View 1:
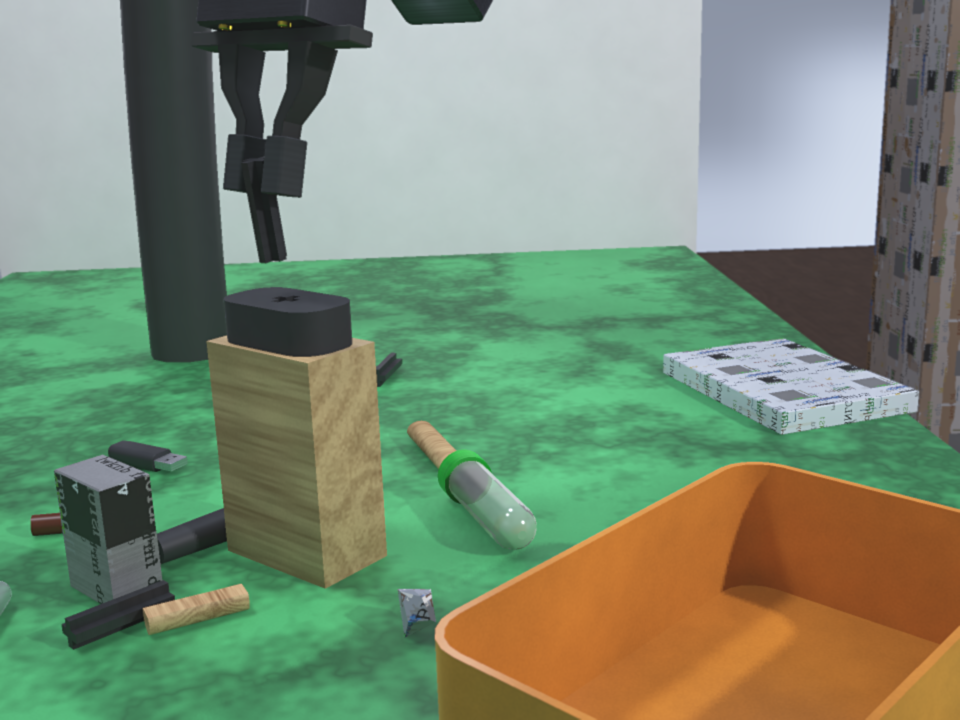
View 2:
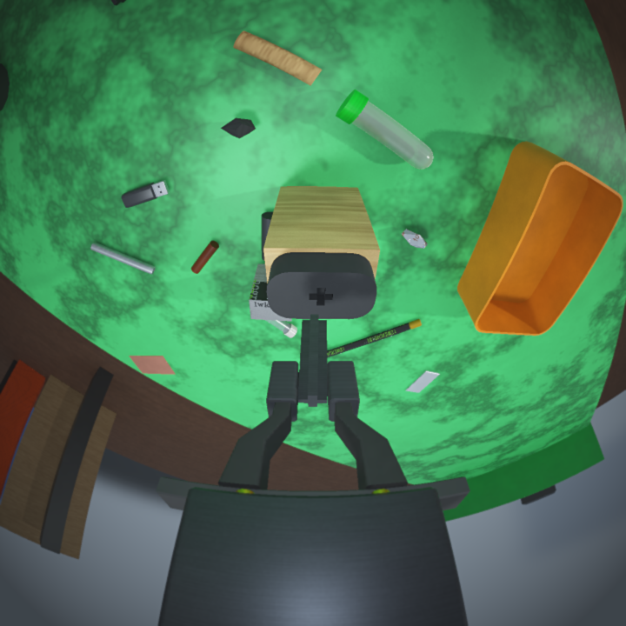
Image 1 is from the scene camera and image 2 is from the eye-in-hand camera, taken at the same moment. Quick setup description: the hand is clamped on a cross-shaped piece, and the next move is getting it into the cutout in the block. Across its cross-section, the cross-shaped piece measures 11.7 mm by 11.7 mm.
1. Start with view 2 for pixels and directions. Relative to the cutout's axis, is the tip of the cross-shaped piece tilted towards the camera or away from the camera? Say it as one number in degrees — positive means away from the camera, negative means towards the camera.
-5.9
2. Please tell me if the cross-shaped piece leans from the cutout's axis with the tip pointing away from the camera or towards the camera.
towards
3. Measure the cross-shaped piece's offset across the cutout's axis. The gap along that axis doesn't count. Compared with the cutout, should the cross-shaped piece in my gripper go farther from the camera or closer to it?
It should go closer to the camera.
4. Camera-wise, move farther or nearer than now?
Nearer
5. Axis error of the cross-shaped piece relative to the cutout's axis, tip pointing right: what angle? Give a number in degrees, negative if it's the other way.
1.2
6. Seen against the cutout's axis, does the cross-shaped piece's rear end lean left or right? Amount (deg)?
left, 1.2 deg
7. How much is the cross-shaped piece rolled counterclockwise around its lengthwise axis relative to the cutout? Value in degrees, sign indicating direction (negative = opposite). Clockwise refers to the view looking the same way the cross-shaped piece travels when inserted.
0.6
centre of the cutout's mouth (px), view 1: (285, 298)
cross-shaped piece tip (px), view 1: (273, 259)
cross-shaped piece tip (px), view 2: (314, 322)
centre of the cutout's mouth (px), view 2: (320, 296)
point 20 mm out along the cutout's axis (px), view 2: (321, 325)
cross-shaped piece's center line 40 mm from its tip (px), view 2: (312, 400)
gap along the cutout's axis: 16 mm
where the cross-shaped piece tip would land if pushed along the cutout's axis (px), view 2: (314, 299)
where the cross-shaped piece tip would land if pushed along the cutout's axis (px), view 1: (276, 298)
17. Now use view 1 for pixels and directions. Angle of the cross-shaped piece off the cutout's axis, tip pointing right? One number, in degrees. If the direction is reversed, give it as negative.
5.2
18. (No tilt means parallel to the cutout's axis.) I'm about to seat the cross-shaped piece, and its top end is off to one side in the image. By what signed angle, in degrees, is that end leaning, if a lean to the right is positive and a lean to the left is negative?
-5.2°
